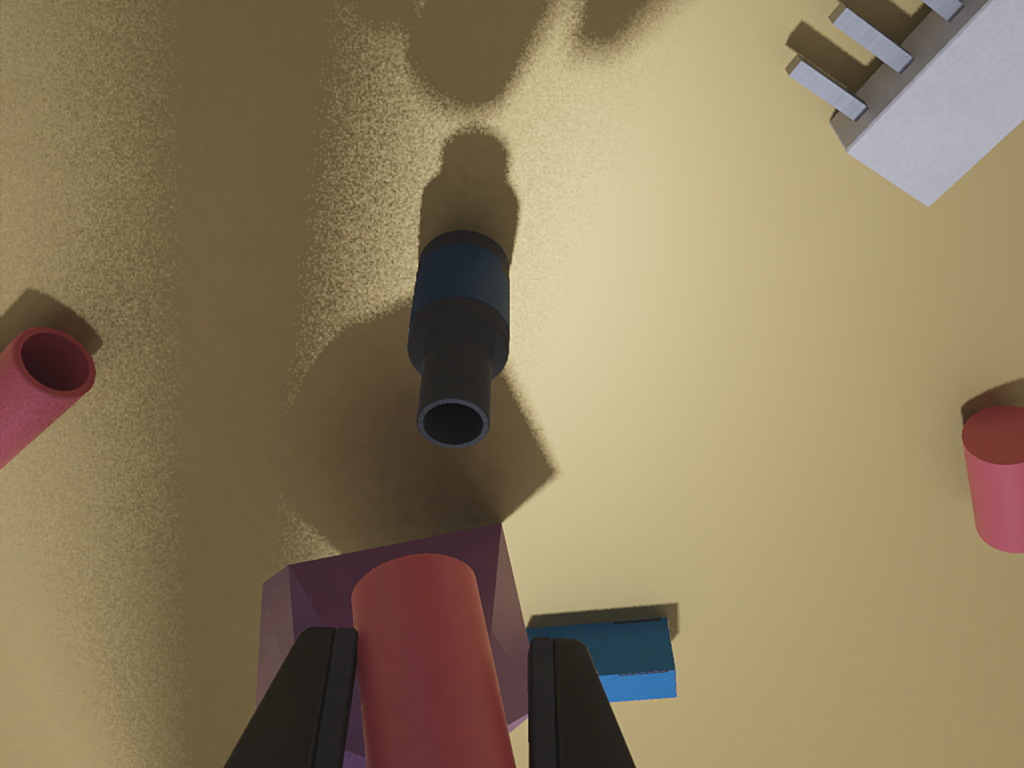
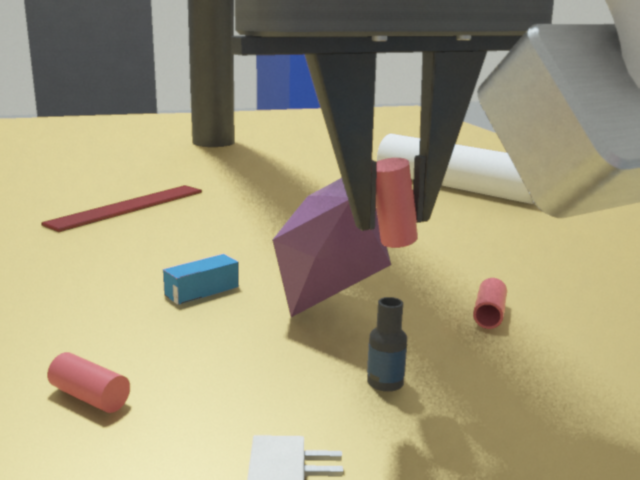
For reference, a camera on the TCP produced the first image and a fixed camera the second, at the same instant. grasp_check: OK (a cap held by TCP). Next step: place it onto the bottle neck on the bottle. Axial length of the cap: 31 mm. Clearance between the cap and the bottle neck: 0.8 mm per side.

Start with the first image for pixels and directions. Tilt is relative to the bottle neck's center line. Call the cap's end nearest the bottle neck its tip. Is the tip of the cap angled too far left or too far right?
Too far left

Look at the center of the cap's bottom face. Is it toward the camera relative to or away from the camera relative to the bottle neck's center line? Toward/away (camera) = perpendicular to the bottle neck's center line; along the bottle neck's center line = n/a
Away

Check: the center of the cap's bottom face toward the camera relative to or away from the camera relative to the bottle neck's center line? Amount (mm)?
Away, 1.6 mm
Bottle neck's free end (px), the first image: (453, 424)
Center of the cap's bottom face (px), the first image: (414, 589)
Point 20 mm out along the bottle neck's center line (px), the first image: (444, 543)
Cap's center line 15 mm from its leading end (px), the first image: (433, 712)
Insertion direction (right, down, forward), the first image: [0.00, -0.69, 0.73]
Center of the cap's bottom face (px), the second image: (399, 239)
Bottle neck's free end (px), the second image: (390, 301)
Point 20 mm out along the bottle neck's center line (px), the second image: (393, 255)
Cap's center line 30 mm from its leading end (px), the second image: (390, 168)
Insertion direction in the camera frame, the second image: [-0.03, 0.94, 0.34]
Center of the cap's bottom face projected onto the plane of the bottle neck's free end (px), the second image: (395, 299)
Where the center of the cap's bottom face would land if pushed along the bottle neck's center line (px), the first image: (429, 430)

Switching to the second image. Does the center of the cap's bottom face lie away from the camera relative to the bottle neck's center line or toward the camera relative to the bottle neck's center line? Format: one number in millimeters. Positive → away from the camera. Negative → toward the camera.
3.0

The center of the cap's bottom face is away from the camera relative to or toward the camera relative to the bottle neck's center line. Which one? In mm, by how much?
Away, 3.0 mm
